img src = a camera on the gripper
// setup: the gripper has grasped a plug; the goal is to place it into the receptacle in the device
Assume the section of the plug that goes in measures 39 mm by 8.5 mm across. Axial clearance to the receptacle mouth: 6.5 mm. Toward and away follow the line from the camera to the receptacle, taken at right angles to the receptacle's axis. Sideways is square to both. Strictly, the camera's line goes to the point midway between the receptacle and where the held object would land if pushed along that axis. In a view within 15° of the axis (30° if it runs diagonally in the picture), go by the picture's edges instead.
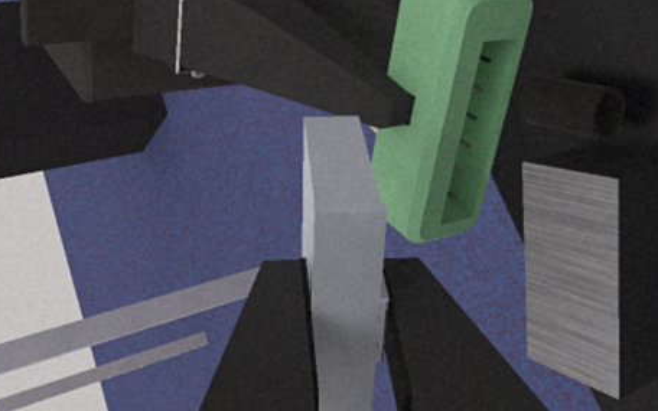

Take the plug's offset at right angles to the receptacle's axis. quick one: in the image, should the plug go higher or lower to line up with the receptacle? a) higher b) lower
a

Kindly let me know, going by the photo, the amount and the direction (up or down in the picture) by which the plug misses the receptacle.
Down, 28.1 mm

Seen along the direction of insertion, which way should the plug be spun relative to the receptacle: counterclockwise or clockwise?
It should be spun clockwise.

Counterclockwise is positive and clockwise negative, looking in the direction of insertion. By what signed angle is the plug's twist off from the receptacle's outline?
+7°

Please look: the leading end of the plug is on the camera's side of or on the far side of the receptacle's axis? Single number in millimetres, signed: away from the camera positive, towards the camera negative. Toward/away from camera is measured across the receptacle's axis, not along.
-26.6

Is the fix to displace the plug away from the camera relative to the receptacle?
Yes

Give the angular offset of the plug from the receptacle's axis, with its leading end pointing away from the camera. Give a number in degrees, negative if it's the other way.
21

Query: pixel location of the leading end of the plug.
(327, 217)

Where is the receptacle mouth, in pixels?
(477, 135)

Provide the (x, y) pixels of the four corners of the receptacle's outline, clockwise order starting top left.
(483, 41), (518, 38), (472, 217), (439, 225)

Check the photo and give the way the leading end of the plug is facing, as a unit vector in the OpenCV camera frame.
[0.00, -0.48, 0.88]

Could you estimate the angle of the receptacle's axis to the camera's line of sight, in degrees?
52

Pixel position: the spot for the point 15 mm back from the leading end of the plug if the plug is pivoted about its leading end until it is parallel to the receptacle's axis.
(380, 267)

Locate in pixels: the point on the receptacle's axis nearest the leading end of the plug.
(501, 150)

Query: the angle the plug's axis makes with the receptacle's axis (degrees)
28
